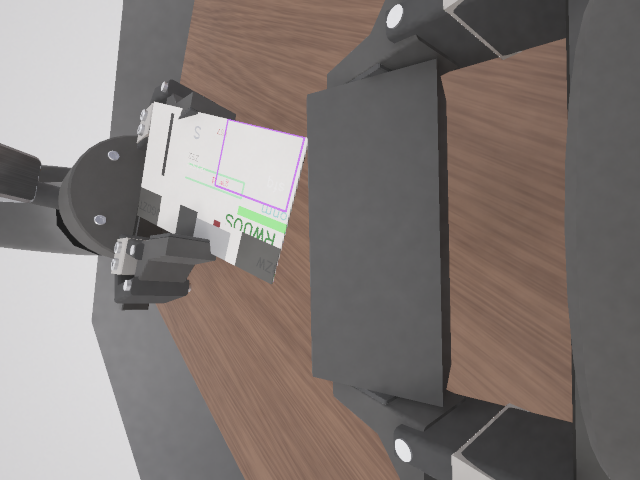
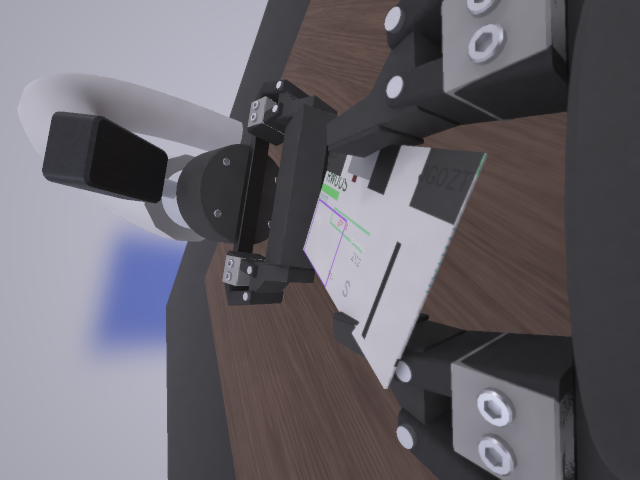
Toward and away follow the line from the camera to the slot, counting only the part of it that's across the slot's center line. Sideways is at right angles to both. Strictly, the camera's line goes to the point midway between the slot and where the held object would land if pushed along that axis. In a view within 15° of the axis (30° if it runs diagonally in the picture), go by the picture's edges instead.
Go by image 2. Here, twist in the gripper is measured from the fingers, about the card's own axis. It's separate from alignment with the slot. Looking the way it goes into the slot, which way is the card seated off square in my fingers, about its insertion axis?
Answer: Clockwise
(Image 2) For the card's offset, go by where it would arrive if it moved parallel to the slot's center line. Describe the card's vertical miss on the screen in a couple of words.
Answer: Too far down
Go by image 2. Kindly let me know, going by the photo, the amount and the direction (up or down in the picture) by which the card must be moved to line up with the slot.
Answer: Up, 0.8 mm
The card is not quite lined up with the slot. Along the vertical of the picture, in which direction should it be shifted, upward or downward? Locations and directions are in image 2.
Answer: Upward
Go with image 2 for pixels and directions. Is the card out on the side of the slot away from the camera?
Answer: No
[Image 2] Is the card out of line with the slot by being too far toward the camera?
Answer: Yes
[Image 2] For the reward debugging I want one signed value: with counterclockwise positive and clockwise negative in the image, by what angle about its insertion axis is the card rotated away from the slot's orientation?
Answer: -2°
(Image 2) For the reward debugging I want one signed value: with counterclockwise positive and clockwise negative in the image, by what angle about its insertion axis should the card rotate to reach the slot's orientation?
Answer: 2°
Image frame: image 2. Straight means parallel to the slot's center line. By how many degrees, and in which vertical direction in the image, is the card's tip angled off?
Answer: 16° up
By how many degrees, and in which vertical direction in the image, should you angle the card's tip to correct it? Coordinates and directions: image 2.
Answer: 16° down
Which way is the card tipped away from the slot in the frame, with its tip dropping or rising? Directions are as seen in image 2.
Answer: rising
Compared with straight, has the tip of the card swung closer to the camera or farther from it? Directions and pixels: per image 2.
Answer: farther
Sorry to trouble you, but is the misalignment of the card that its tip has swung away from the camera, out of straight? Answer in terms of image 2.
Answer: Yes
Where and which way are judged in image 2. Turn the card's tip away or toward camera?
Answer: toward
